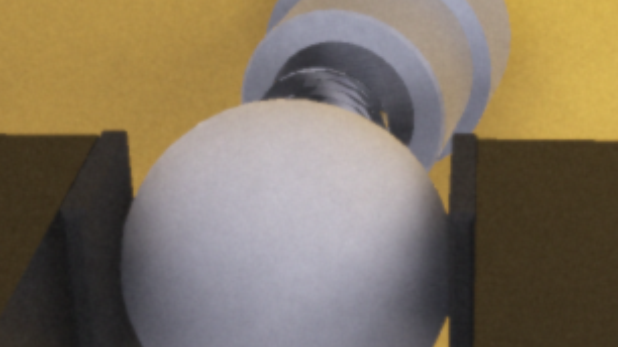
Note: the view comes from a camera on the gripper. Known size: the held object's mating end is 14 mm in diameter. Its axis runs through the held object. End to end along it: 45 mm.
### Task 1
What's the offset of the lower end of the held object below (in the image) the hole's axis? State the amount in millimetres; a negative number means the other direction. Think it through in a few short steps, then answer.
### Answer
Leading end at (322, 129), hole at (341, 112)
Gap along the axis ≈ 3.0 mm
Pushed straight in, it lands at (329, 118)
Its miss has a component of 6.7 px toward the bottom of the picture
Scale that way ≈ 9.23 px/mm
Offset = 6.7 / 9.23 = 0.7 mm
Answer: 0.7

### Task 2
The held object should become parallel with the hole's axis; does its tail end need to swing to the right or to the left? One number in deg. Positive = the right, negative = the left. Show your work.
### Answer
Leading end at (322, 129)
30 mm back along its center line: (291, 261)
If it were straight, that would be at (227, 255)
The difference has a component of 61.8 px to the right
At about 11.35 px/mm, that's 61.8 / 11.35 = 5.4 mm
Its tail end leans asin(5.4 / 30) = 10° that way, so its leading end points to the left
Answer: -10

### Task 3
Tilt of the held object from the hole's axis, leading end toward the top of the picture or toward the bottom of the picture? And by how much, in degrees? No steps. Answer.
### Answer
Up, 1°
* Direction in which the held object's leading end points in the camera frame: [-0.02, -0.47, 0.88]
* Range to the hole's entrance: 17.5 cm
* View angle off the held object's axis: 23°
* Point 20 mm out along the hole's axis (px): (285, 189)
